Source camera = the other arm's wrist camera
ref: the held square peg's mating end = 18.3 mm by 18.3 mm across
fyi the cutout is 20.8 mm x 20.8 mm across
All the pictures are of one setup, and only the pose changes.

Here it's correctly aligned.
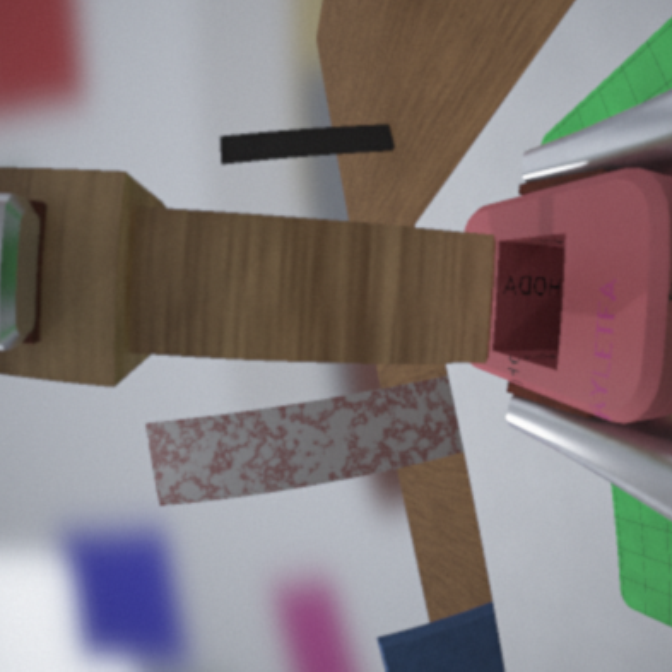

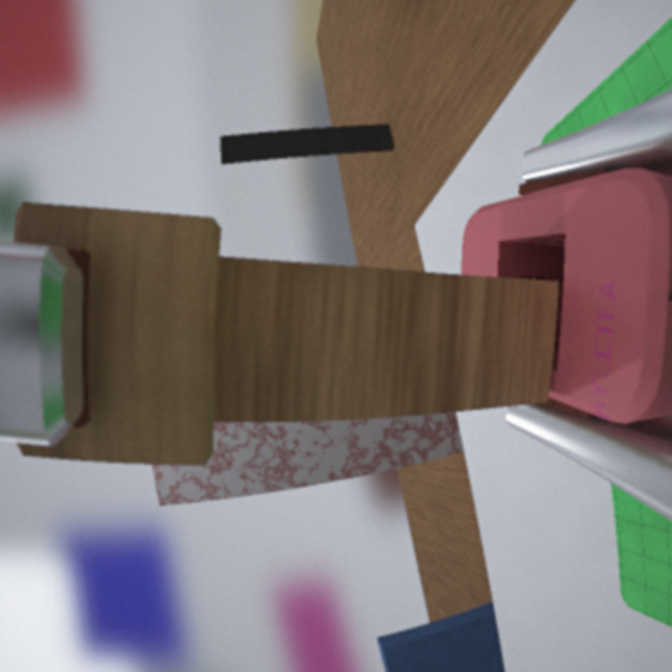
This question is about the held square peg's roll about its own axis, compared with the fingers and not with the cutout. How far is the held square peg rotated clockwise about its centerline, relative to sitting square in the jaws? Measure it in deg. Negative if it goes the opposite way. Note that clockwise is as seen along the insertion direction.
0
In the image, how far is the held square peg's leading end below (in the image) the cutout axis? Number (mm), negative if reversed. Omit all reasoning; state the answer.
6.2
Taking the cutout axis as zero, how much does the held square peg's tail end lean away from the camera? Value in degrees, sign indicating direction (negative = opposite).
-8
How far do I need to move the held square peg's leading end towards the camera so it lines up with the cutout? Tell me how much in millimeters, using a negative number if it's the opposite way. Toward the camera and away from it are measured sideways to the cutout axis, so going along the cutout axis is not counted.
-0.7
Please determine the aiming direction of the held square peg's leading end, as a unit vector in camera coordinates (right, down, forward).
[0.91, 0.07, 0.40]

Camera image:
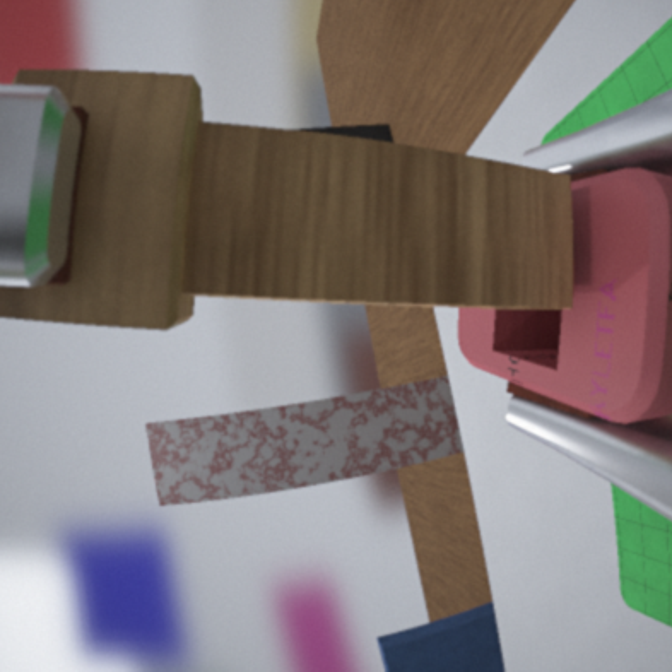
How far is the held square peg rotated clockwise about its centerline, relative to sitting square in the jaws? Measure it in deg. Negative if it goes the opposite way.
-4
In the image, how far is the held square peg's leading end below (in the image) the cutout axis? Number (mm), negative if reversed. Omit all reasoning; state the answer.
-8.2
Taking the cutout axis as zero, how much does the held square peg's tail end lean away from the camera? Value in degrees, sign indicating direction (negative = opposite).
-3
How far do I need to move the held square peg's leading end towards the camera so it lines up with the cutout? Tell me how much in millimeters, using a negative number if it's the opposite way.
-7.6
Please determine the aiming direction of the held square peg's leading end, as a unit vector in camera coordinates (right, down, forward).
[0.95, 0.06, 0.31]

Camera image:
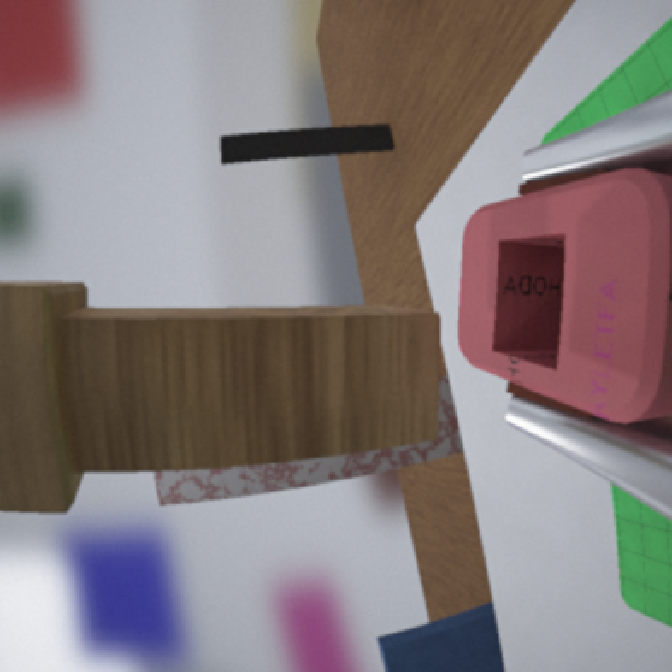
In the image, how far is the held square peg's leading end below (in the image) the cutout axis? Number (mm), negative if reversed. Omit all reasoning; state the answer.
11.2
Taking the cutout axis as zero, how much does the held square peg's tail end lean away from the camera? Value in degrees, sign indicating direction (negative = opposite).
-9
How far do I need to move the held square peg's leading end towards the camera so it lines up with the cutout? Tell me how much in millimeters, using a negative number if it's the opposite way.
1.8
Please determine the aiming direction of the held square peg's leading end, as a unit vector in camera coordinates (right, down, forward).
[0.91, 0.01, 0.42]

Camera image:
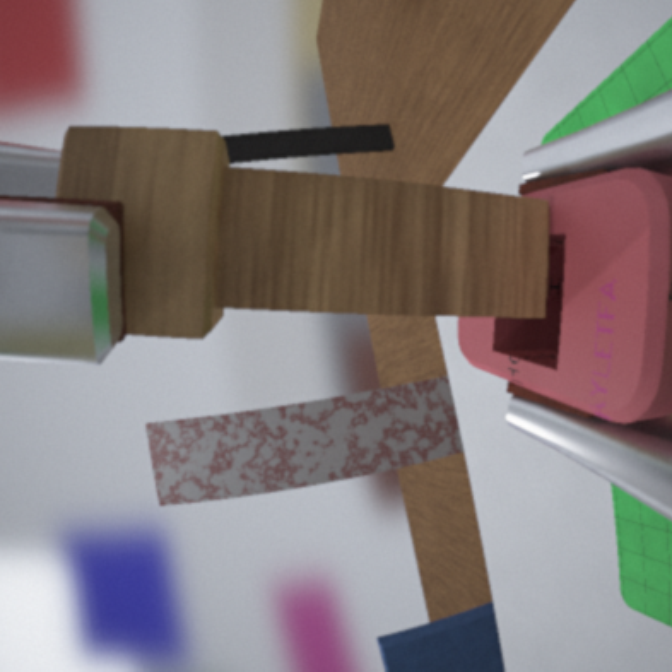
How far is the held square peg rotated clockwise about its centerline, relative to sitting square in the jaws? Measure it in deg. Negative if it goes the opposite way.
-20
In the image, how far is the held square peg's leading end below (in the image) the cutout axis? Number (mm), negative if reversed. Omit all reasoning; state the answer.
-6.4
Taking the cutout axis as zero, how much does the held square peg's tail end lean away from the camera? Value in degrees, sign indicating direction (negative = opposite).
1
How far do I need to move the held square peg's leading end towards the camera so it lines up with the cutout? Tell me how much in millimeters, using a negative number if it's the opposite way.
1.7
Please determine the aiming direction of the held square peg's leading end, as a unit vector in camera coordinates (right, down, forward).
[0.96, 0.05, 0.26]

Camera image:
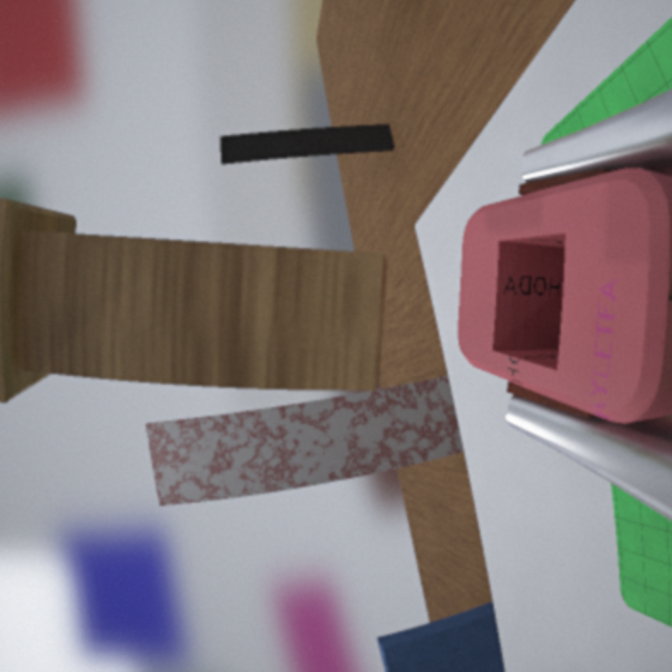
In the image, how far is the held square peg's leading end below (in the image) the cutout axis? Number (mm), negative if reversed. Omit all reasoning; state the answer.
3.5
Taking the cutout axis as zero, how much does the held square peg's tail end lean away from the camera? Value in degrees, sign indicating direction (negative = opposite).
0
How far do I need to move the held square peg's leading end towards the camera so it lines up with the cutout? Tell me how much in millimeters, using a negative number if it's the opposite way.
0.5
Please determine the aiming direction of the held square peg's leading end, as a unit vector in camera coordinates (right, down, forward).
[0.96, 0.06, 0.27]
